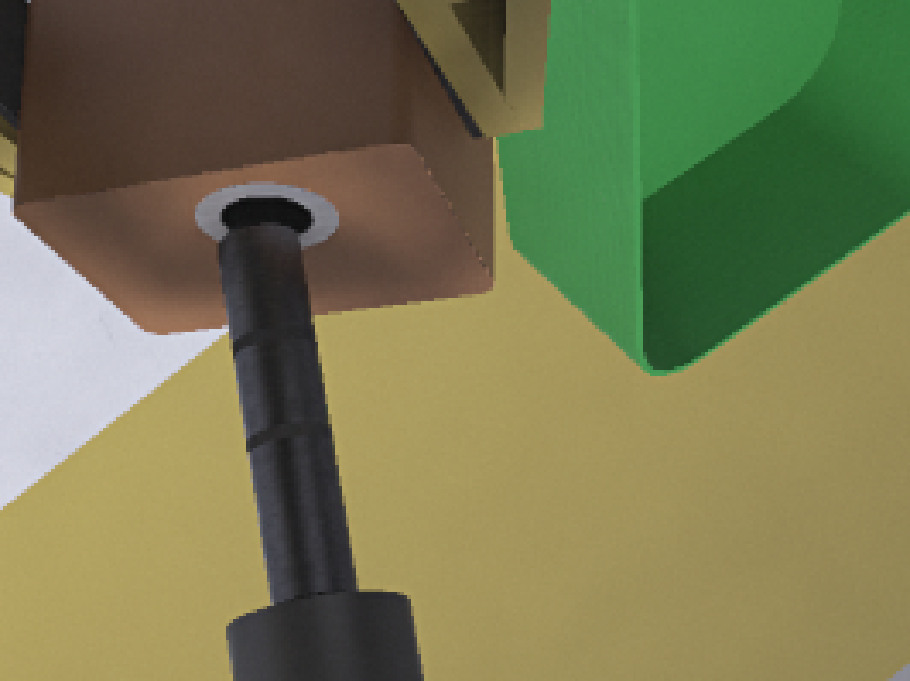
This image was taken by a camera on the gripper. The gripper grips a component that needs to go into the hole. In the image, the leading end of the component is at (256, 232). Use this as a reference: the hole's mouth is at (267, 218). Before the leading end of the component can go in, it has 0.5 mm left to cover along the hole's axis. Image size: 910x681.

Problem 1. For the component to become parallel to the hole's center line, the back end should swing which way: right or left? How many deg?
left, 10 deg
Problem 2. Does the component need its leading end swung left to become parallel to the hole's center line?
no
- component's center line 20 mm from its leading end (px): (296, 482)
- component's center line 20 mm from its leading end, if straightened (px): (247, 483)
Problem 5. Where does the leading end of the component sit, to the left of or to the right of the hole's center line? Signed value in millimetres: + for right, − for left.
-0.8
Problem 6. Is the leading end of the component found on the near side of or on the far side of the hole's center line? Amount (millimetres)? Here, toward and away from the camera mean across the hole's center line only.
far side, 1.3 mm
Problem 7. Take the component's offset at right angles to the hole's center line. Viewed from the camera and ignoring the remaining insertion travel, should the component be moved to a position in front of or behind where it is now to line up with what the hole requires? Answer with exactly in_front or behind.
in_front
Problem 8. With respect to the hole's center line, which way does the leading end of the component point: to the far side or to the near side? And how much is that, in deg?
near side, 1 deg
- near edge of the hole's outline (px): (268, 195)
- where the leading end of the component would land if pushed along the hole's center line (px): (256, 225)
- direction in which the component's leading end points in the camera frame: [-0.16, -0.96, 0.24]
